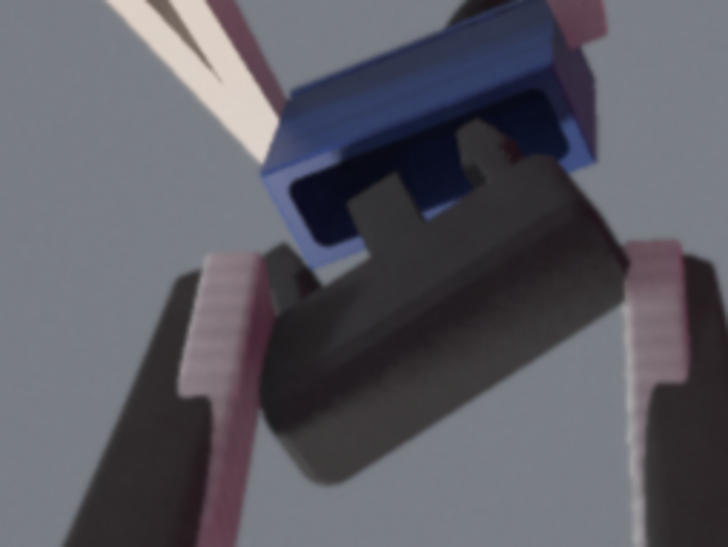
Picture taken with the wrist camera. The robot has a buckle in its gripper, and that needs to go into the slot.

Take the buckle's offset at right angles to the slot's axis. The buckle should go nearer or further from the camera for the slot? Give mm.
Nearer, 2.0 mm.
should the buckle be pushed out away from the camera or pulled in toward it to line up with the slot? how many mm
pulled in toward the camera, 2.0 mm
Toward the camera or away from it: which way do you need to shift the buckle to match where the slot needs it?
Toward
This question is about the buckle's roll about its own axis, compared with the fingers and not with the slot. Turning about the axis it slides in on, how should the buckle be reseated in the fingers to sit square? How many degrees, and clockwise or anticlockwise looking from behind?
28 degrees clockwise
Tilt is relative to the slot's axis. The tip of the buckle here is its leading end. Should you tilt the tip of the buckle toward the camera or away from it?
toward
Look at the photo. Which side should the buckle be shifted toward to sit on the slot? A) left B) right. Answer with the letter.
B
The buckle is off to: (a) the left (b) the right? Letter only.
a
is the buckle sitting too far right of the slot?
no
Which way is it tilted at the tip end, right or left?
left
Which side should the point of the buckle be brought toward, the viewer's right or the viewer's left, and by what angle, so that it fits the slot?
The viewer's right, 13°
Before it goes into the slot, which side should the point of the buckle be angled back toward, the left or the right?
It should be angled back toward the right.
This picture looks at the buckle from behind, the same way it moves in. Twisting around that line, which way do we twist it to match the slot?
Clockwise.
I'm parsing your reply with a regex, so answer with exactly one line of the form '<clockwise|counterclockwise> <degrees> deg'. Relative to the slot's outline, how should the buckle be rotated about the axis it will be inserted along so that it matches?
clockwise 6 deg
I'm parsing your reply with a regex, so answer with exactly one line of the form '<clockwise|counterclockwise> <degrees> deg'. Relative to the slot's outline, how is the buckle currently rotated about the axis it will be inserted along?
counterclockwise 6 deg
